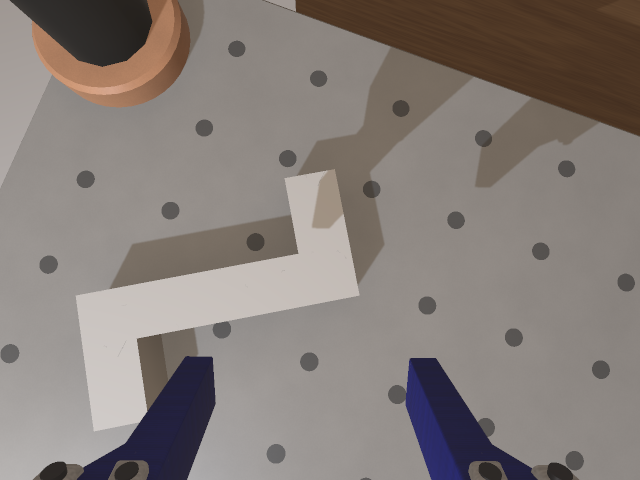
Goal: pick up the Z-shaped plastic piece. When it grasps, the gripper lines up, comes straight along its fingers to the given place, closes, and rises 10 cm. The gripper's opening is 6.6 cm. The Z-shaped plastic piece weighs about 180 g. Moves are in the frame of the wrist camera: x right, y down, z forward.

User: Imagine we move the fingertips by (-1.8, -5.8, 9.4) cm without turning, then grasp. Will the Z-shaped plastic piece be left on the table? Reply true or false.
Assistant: true

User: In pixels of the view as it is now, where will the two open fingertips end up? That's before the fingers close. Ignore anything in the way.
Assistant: (228, 223) and (339, 225)

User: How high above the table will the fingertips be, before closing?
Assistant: 1.3 cm
